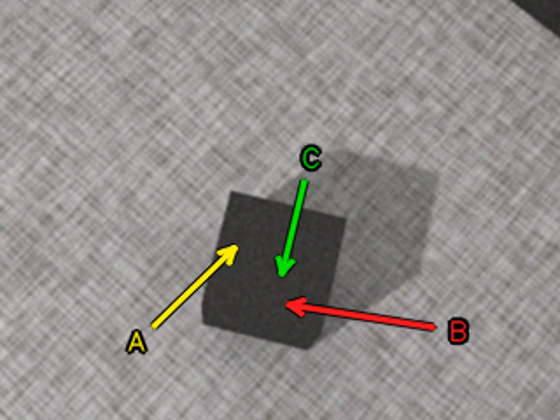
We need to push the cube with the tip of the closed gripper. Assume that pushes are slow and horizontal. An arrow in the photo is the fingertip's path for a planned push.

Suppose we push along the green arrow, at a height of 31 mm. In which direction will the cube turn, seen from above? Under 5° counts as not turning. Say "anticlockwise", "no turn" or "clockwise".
clockwise
